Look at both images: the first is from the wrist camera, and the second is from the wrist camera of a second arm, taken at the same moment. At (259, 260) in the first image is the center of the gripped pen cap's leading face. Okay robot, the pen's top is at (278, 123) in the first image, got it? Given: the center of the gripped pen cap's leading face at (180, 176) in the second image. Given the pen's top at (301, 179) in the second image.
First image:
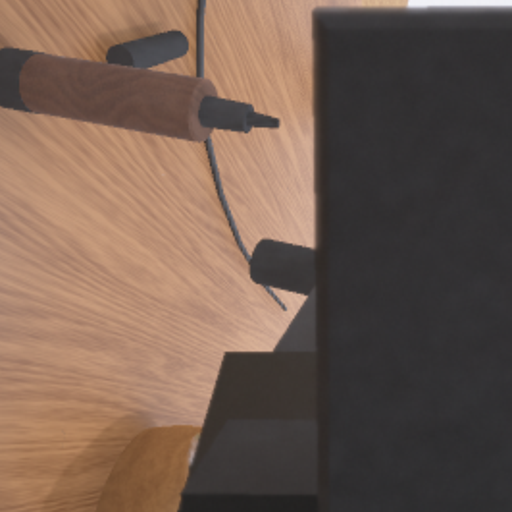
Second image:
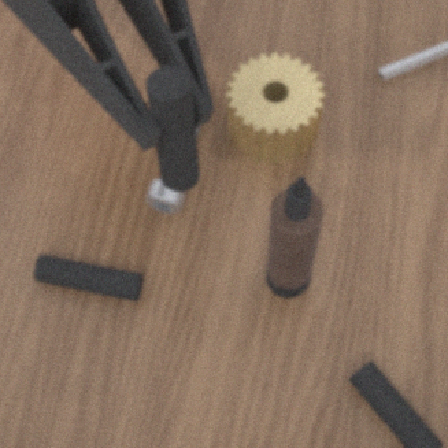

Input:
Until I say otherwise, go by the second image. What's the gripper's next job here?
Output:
Swing the gripped pen cap's tail end 6 degrees toward the viewer, pivoting on its leading end. Shift the gripped pen cap 29 mm to the right. Then slide it straight on.
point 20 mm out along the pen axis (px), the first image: (368, 138)
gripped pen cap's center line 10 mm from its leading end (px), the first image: (303, 270)
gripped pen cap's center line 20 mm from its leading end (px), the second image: (173, 126)
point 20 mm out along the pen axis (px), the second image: (306, 138)
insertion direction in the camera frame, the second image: [0.02, 0.60, 0.80]
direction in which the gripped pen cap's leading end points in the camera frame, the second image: [0.02, 0.68, 0.73]
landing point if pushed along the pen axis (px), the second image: (181, 182)
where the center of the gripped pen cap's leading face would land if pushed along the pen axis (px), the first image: (246, 257)

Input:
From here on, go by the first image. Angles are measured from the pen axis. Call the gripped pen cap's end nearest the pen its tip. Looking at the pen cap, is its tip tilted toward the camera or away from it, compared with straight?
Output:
away
